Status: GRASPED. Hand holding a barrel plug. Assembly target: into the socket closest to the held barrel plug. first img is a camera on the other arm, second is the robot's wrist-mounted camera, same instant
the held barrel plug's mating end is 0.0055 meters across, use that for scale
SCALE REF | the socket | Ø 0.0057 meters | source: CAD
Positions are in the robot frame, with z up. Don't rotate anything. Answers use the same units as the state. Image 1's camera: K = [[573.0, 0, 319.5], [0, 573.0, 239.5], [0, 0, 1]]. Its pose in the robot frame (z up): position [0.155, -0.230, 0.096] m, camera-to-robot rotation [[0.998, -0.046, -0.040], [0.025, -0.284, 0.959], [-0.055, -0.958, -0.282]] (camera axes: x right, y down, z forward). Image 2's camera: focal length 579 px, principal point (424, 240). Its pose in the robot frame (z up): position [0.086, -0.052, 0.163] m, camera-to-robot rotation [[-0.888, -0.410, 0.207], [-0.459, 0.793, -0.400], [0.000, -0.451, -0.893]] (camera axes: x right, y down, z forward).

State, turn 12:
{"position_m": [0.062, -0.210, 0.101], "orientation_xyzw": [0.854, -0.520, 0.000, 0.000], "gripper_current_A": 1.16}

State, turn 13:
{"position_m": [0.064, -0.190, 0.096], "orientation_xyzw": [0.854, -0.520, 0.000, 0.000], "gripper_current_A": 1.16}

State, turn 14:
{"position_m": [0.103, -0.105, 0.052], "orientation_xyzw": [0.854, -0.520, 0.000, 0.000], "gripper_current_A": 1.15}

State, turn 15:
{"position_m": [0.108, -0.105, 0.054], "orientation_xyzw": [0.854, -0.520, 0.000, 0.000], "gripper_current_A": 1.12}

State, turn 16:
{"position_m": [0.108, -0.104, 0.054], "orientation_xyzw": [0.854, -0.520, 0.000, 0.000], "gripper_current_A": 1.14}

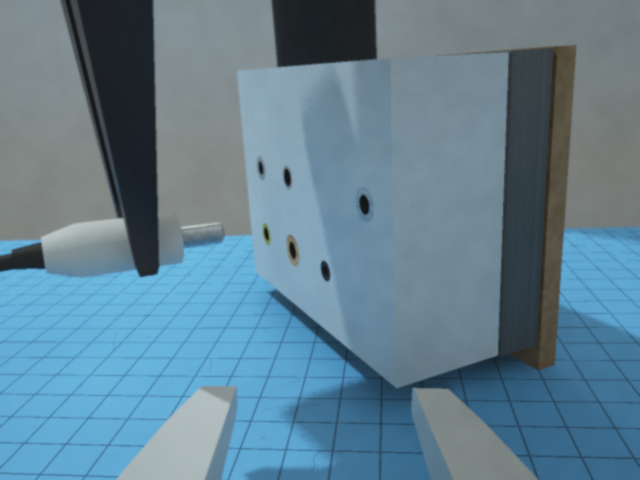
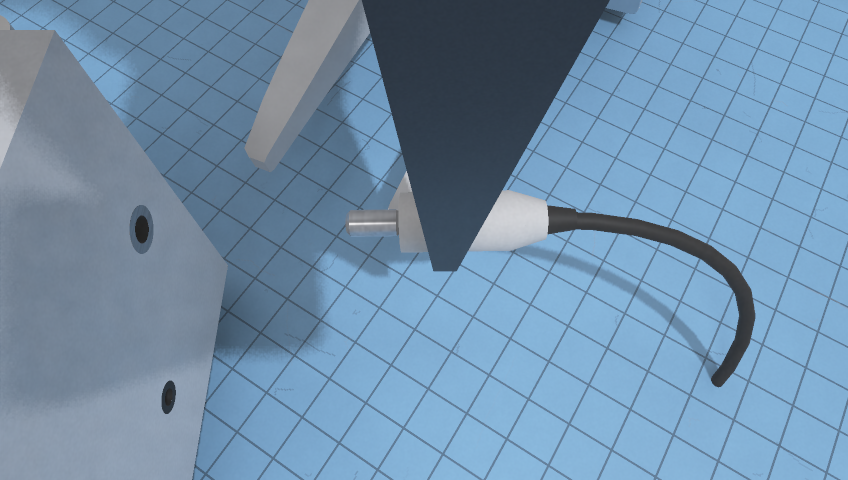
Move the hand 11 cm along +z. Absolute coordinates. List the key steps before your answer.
Now at [0.108, -0.104, 0.054]
Move by [0.000, 0.000, 0.110]
x: 0.108 + 0.000 = 0.108
y: -0.104 + 0.000 = -0.104
z: 0.054 + 0.110 = 0.164
So: [0.108, -0.104, 0.164]
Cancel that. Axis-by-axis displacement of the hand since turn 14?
[0.005, 0.001, 0.002]
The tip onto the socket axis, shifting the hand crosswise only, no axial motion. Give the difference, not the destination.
[-0.001, 0.001, 0.000]
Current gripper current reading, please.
1.14 A
